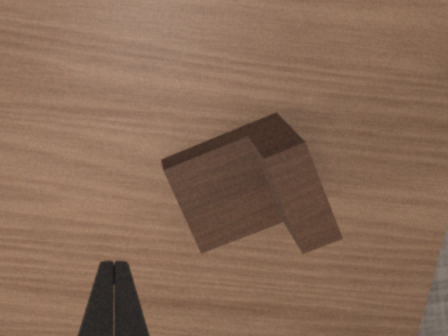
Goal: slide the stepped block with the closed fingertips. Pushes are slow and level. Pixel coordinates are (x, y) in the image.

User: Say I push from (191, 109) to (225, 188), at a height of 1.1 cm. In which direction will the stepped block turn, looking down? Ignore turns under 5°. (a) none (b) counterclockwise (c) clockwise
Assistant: b
